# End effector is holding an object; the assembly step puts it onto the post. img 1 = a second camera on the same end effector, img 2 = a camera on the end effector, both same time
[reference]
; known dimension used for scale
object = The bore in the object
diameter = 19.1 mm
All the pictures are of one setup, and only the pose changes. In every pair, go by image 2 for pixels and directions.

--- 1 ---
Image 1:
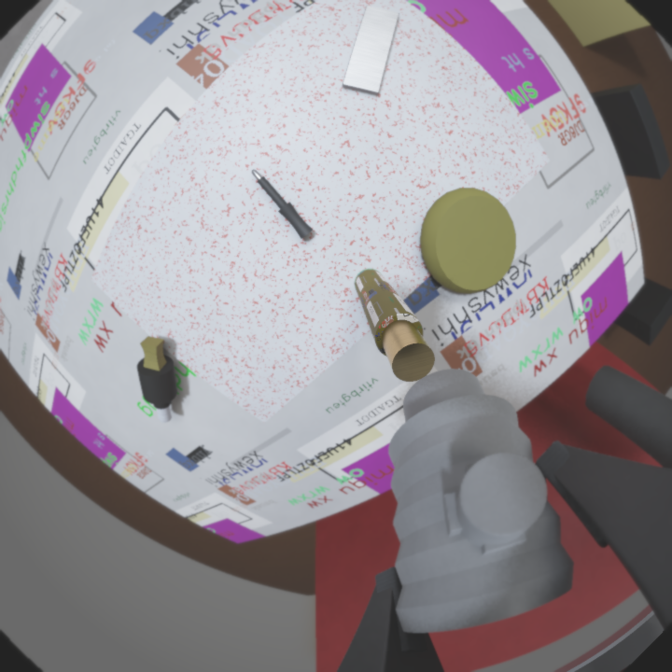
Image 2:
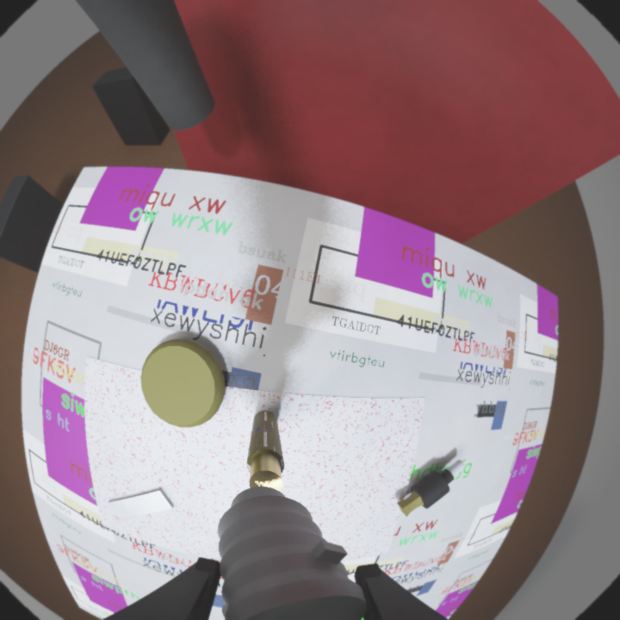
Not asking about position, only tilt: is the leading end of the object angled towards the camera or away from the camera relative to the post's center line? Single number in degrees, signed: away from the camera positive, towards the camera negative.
1
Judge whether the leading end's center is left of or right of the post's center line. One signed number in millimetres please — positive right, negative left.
-2.9
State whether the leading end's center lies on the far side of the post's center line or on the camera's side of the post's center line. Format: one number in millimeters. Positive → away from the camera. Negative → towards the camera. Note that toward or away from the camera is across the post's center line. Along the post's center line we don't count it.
-1.0
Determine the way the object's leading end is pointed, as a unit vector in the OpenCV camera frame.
[-0.31, 0.14, 0.94]

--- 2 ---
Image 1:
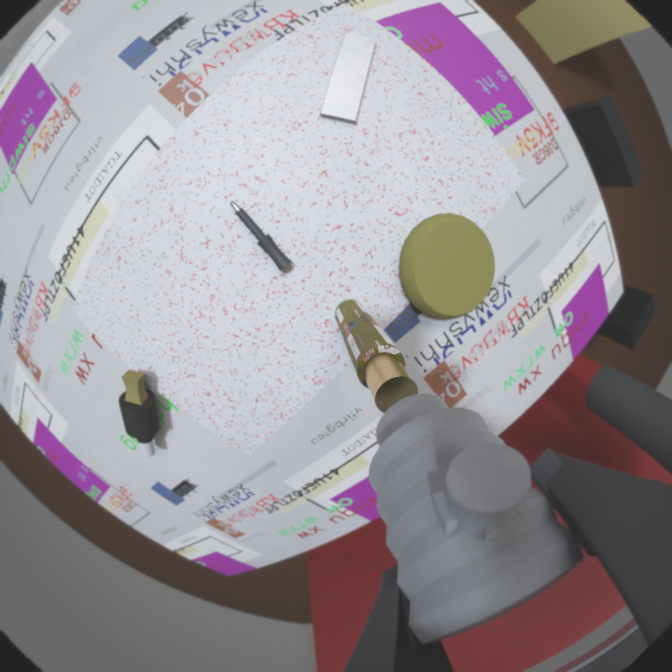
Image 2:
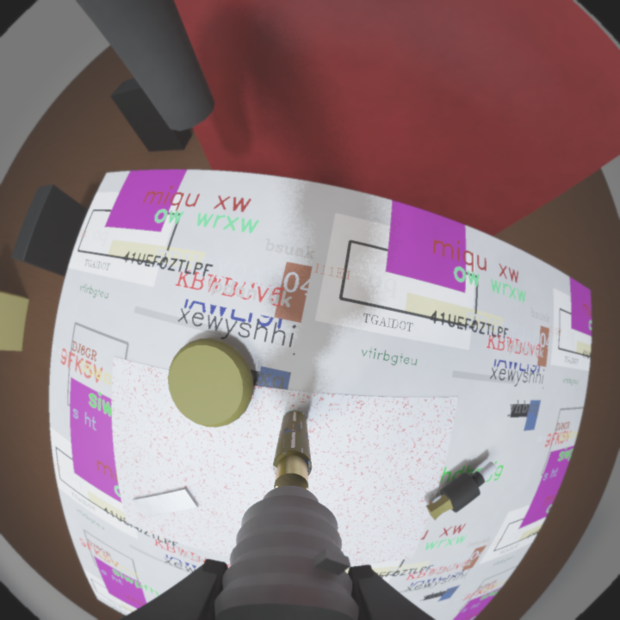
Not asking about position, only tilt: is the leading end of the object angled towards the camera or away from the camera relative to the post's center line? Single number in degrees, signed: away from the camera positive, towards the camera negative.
0
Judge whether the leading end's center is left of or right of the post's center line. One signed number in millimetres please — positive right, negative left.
0.0
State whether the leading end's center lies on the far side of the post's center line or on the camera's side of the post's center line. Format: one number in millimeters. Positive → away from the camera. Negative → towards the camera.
0.0
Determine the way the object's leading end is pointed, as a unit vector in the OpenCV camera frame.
[-0.03, 0.13, 0.99]

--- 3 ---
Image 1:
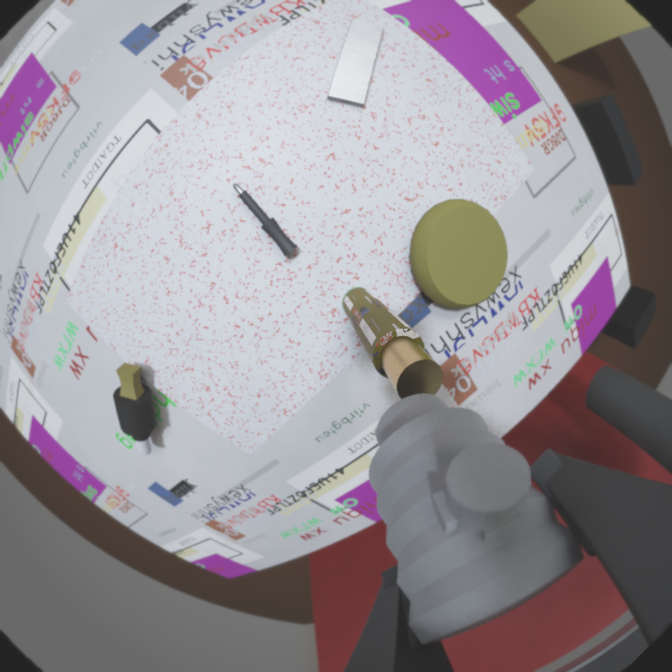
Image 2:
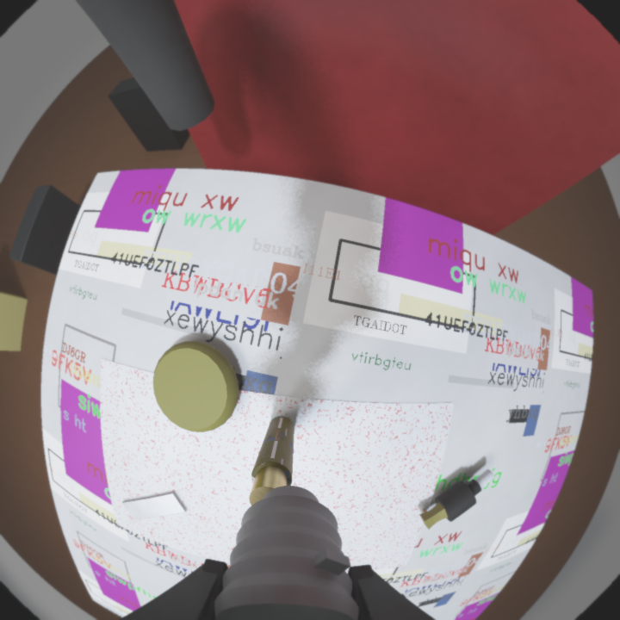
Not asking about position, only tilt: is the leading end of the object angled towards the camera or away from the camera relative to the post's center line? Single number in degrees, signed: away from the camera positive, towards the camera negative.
0
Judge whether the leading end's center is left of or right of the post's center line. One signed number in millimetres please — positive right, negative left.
11.3
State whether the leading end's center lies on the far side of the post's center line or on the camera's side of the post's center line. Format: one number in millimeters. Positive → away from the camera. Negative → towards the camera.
-4.7
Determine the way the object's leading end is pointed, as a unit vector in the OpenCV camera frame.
[-0.03, 0.13, 0.99]

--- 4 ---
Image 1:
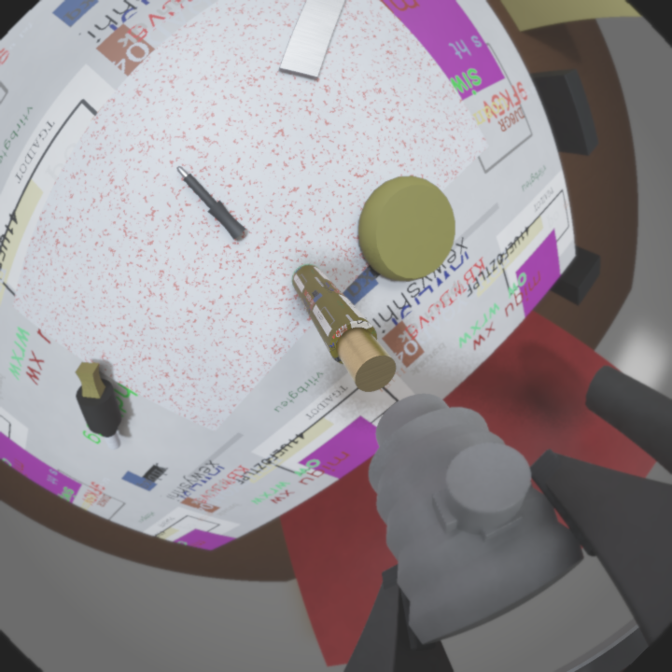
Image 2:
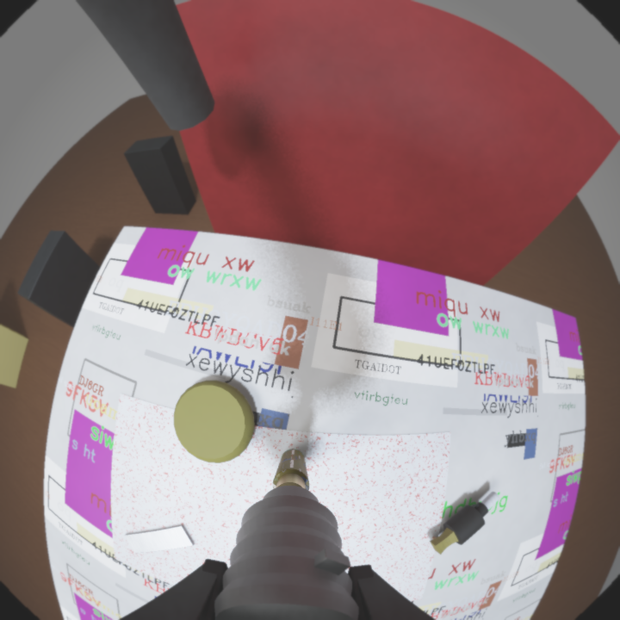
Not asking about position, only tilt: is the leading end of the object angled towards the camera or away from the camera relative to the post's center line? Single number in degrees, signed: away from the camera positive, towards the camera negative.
-16
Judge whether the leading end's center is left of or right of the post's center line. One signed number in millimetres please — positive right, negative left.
0.6
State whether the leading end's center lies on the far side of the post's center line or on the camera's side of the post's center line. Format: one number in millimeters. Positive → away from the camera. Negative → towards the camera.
-3.3
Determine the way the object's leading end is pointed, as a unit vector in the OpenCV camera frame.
[-0.03, 0.13, 0.99]
